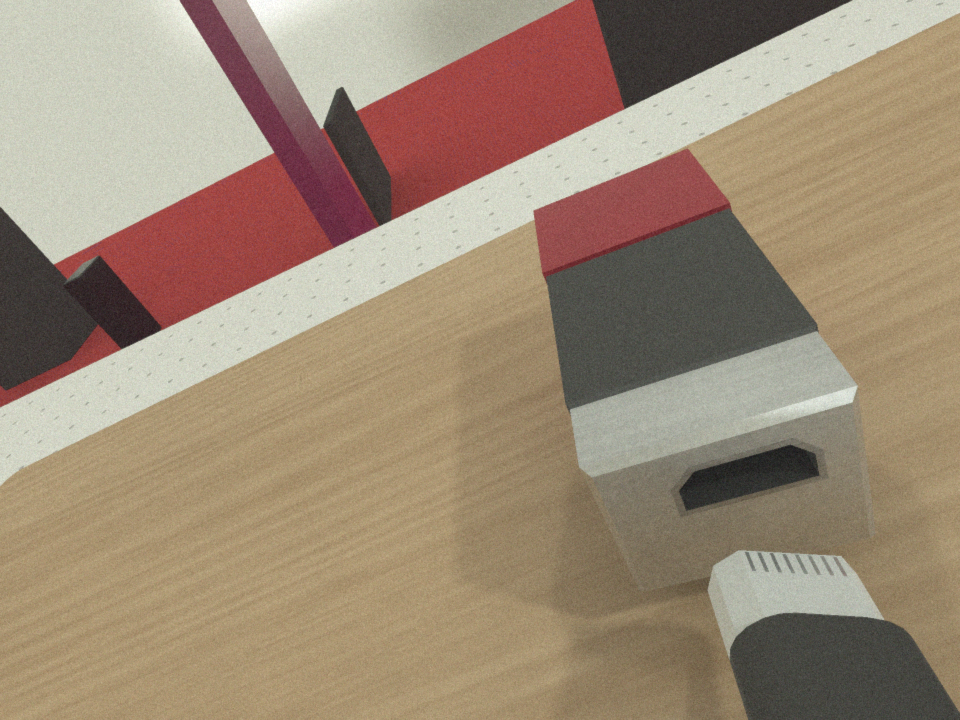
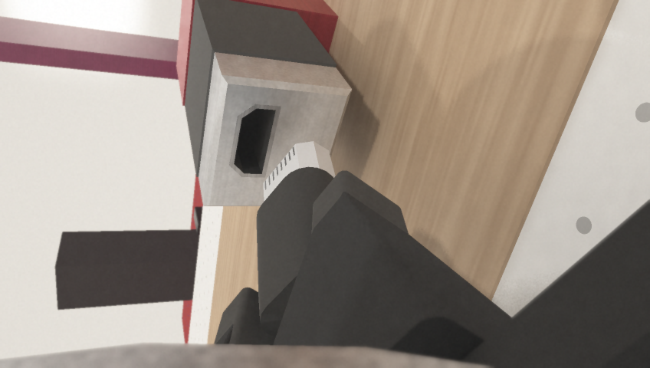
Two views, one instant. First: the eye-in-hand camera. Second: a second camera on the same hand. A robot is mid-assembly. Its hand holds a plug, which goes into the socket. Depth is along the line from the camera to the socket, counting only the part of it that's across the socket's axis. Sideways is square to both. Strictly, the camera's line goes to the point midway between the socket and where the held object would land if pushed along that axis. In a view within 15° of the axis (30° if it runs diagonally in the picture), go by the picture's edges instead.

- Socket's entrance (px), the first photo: (746, 476)
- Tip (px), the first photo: (782, 572)
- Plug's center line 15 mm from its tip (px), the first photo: (826, 667)
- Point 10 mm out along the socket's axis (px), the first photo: (770, 530)
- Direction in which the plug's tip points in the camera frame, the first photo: [0.07, -0.45, 0.89]
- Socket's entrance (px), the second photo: (253, 142)
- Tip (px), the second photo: (291, 170)
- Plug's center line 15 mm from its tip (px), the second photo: (297, 209)
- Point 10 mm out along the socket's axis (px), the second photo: (261, 165)
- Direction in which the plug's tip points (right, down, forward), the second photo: [-0.13, -0.59, 0.80]
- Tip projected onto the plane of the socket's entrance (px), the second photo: (280, 144)
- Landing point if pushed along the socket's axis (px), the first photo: (754, 507)

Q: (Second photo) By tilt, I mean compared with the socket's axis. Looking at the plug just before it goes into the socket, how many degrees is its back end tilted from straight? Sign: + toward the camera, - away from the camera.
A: +5°

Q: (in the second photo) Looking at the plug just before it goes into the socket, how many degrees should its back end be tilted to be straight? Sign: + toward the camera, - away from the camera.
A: -5°

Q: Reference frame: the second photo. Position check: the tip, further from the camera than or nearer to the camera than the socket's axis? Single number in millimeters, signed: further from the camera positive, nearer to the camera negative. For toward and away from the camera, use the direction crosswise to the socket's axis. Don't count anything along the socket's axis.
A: +3.6

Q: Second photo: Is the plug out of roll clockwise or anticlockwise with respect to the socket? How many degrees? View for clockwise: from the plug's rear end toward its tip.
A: 24° clockwise
